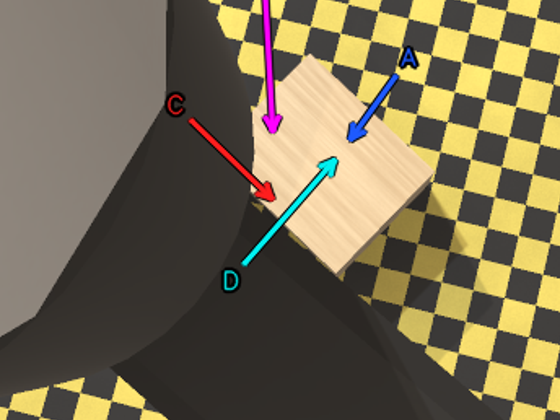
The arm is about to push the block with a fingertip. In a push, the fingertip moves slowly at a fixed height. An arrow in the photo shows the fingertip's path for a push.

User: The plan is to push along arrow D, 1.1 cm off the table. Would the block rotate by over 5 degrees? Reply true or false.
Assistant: false
